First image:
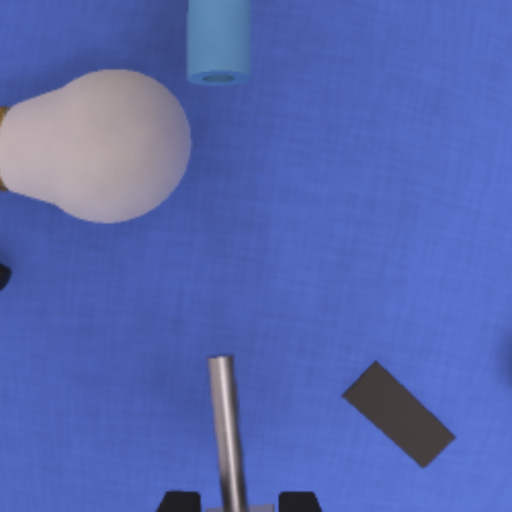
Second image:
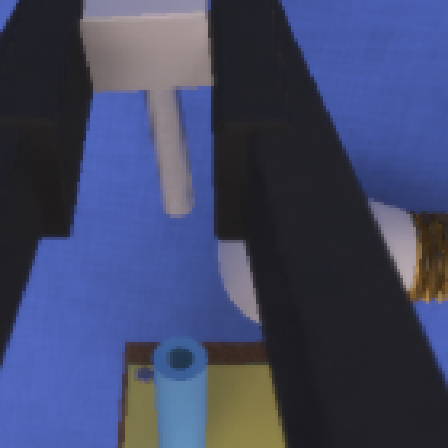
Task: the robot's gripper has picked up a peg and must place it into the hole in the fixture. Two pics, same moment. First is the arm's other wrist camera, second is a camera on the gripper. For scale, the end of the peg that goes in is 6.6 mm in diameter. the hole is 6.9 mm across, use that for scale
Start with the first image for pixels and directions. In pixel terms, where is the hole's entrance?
[219, 78]
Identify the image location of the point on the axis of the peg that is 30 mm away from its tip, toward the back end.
[233, 480]
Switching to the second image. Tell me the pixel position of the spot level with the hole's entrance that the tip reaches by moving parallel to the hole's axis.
[180, 370]
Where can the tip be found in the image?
[177, 203]
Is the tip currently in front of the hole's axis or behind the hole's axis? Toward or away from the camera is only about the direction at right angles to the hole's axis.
In front
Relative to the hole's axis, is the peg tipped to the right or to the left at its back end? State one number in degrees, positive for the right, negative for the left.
-5
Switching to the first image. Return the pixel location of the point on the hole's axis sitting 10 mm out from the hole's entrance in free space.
[219, 121]
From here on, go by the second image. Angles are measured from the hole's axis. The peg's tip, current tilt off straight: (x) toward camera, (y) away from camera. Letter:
y
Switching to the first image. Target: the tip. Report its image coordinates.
[220, 355]
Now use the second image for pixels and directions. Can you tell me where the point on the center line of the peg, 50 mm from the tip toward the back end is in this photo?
[148, 7]
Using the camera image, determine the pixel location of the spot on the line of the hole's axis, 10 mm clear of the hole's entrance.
[179, 336]
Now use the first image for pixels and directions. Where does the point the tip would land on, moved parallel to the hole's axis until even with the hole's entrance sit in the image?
[216, 74]
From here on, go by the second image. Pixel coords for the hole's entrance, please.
[179, 358]
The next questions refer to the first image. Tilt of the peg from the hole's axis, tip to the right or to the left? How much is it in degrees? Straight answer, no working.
Left, 4°
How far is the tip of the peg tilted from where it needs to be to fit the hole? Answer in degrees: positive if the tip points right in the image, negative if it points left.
-4°
